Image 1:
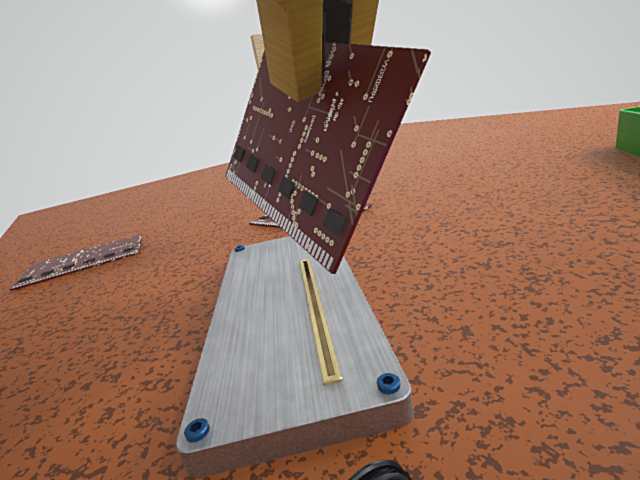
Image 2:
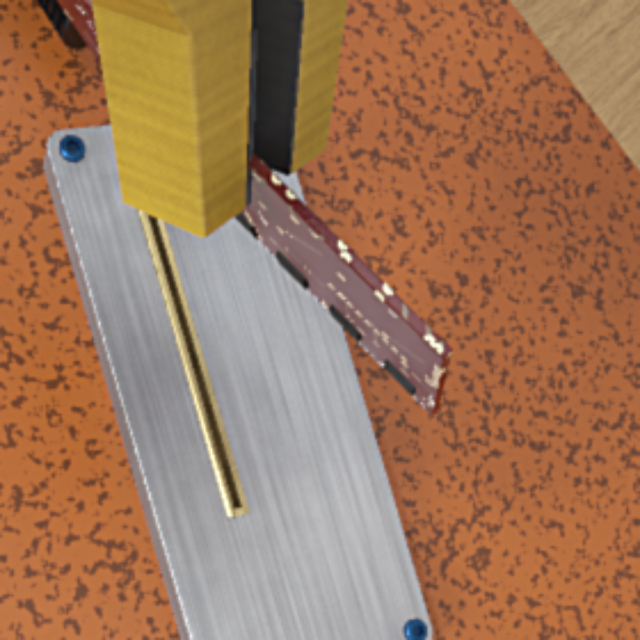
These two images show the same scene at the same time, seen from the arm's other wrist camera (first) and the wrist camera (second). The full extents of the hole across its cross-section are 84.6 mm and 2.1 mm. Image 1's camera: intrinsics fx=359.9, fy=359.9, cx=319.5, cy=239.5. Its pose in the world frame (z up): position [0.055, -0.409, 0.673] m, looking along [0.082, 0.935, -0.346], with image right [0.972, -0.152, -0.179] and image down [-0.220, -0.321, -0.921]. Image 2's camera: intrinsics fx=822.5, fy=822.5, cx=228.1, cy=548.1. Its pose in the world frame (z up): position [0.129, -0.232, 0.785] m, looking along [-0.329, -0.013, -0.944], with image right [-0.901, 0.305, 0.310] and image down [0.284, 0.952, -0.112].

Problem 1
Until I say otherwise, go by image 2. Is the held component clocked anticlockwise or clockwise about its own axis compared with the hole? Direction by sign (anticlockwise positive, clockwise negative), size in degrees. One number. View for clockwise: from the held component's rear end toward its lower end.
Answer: 26.8
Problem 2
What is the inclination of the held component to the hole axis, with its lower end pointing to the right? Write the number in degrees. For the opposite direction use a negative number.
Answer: 30.3
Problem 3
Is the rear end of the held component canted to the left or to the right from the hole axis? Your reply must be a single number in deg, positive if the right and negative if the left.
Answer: -30.3
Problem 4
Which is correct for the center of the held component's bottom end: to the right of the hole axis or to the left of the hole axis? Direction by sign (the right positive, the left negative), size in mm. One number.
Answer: 10
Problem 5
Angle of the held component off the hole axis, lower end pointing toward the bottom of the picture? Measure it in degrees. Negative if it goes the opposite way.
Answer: -8.5
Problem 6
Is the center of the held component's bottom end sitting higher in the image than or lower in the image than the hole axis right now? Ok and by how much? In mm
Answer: 3 mm higher
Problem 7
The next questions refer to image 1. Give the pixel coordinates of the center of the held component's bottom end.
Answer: [267, 214]
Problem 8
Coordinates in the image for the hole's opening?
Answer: [314, 302]
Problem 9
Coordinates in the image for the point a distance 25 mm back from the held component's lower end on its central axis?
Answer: [291, 146]
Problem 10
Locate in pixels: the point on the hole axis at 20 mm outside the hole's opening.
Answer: [304, 255]
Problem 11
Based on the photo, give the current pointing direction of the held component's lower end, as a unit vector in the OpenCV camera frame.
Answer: [-0.36, 0.89, 0.27]
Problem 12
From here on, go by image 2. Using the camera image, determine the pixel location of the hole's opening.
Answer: [188, 338]
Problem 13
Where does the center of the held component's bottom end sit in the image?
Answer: [285, 263]
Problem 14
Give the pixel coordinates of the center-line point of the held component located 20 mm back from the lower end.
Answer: [268, 228]
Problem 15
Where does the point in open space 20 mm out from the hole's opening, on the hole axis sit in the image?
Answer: [212, 305]
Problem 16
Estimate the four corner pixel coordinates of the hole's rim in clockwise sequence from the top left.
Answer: [136, 176], [144, 175], [240, 501], [232, 503]
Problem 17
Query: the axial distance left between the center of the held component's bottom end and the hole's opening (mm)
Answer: 38
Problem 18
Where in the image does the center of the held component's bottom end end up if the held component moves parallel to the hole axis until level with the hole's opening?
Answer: [226, 333]
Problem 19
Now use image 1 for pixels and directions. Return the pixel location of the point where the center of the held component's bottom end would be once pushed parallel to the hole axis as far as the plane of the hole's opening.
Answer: [289, 307]
